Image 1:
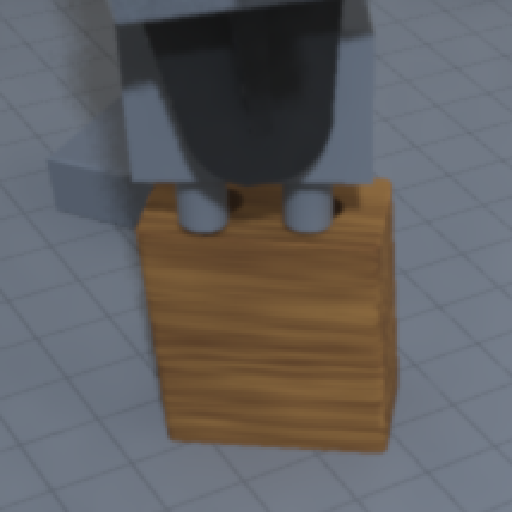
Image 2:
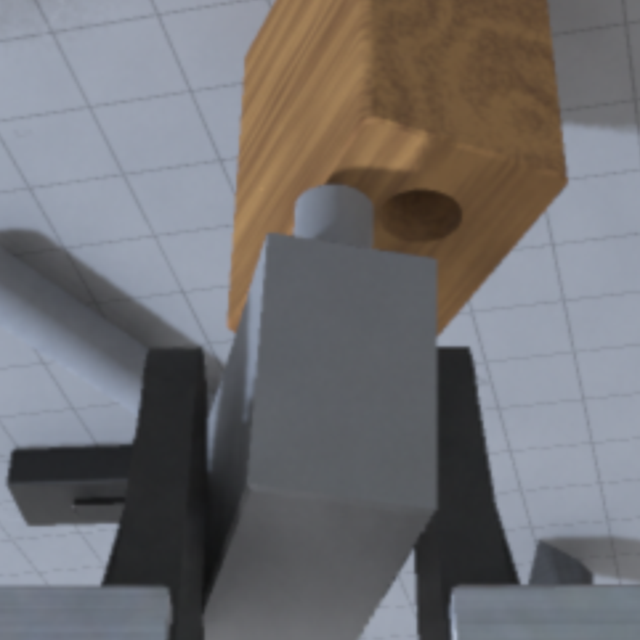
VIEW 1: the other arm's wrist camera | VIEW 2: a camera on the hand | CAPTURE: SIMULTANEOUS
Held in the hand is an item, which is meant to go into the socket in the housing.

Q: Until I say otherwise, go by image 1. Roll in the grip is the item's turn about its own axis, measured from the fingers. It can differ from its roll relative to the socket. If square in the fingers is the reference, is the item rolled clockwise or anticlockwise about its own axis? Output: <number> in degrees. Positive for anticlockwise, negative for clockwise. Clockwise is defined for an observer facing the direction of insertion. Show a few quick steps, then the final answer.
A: Across its leading end, its midline runs from (179, 221) to (331, 222)
Square in the fingers, that would run from (181, 230) to (328, 214)
So it's rolled about 12° clockwise
=> -12
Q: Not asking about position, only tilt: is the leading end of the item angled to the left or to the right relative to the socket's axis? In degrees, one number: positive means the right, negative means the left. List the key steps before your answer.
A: Leading end at (256, 222)
10 mm back along its center line: (253, 166)
If it were straight, that would be at (250, 165)
The difference has a component of 2.9 px to the right
At about 6.64 px/mm, that's 2.9 / 6.64 = 0.4 mm
Its back end leans asin(0.4 / 10) = 2° that way, so its leading end points to the left
=> -2
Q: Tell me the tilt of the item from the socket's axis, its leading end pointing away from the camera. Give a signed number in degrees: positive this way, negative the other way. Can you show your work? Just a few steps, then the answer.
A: Leading end at (256, 222)
10 mm back along its center line: (253, 166)
If it were straight, that would be at (250, 165)
The difference has a component of 0.6 px nearer to the camera
At about 3.33 px/mm, that's 0.6 / 3.33 = 0.2 mm
Its back end leans asin(0.2 / 10) = 1° that way, so its leading end points further from the camera
=> 1
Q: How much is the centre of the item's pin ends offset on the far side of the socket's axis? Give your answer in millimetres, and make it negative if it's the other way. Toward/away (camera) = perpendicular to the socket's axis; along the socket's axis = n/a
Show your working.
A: Image 1: leading end at (256, 222), socket at (267, 204)
Image 2: leading end at (317, 250), socket at (386, 261)
Let g be the gap along the axis, d the offset away from image 1's camera, and s the offset to the right in image 1
s ≈ -2.1 mm
In image 1 it looks -2.7 mm out along the axis: 0.86 g + 0.52 d = -2.7
In image 2 it looks -7.0 mm across the axis (right is positive): 0.97 d - 0.23 s = -7.0
Solving: g = 1.5 mm, d = -7.7 mm
=> -7.7
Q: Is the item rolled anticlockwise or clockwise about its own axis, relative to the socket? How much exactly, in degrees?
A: Anticlockwise, 11°
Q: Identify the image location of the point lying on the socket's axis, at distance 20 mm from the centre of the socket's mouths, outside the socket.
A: (257, 90)
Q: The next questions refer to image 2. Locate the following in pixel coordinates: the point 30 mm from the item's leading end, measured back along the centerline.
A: (302, 520)
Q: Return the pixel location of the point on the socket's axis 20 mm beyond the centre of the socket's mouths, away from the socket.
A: (389, 426)
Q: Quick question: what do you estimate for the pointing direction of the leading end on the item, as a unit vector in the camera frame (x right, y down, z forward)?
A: [0.06, -0.79, 0.62]
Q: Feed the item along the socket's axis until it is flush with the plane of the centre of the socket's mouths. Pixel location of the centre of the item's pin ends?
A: (317, 239)
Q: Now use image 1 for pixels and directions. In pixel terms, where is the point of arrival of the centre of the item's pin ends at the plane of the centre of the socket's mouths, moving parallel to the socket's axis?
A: (257, 230)
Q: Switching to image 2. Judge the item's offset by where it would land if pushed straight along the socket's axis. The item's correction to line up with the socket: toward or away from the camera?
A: Away
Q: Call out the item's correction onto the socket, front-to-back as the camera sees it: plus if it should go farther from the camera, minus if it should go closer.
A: +3.6 mm
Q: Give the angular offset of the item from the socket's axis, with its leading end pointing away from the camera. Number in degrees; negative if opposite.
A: -2
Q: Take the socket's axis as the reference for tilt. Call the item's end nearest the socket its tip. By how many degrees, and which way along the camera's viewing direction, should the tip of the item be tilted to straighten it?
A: 2° away from the camera
